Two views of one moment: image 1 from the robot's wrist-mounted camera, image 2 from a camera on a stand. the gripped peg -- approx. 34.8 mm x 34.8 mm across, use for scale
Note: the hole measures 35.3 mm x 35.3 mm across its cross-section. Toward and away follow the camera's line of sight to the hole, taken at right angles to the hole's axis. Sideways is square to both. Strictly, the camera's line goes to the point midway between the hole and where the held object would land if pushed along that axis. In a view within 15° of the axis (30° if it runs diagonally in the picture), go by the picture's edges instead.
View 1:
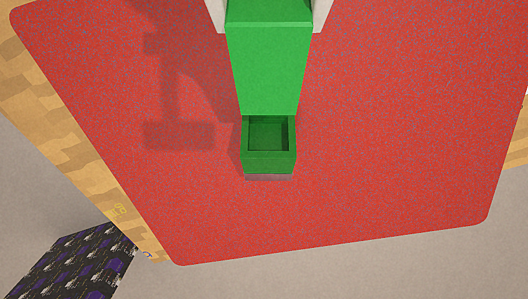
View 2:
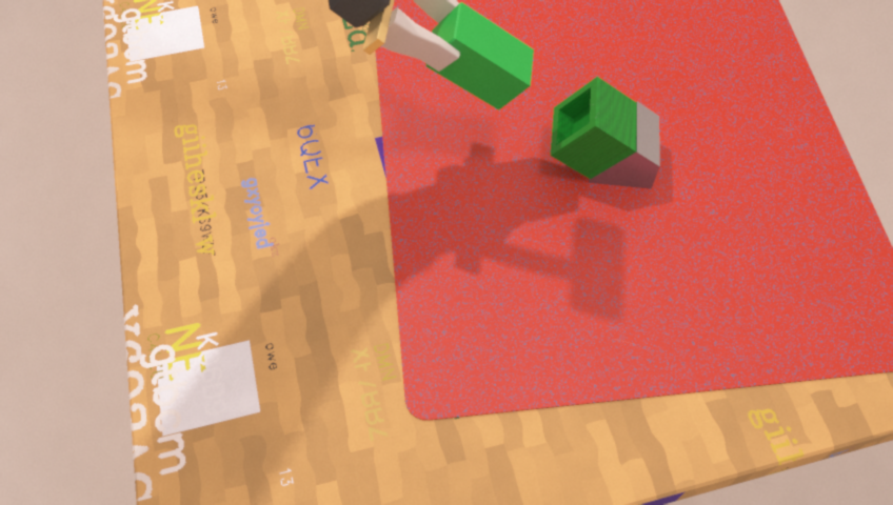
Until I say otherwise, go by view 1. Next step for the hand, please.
It's lined up and straight, so guide it straight in.
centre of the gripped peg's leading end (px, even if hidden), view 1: [268, 93]
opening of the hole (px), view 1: [268, 132]
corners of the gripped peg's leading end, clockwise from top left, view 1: [245, 74], [291, 74], [293, 114], [243, 114]
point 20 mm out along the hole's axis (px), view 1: [268, 120]
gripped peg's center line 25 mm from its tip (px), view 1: [268, 66]
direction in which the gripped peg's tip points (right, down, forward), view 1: [0.02, 0.40, 0.91]
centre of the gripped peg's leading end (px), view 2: [517, 80]
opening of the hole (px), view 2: [573, 116]
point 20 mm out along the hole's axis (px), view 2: [553, 103]
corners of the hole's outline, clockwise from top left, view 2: [558, 109], [591, 86], [589, 123], [556, 145]
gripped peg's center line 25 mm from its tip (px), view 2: [490, 63]
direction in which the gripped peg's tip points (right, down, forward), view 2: [0.80, 0.39, 0.45]
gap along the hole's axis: 54.8 mm
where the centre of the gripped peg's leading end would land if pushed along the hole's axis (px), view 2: [573, 116]
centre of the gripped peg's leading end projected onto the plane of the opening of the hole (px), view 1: [268, 132]
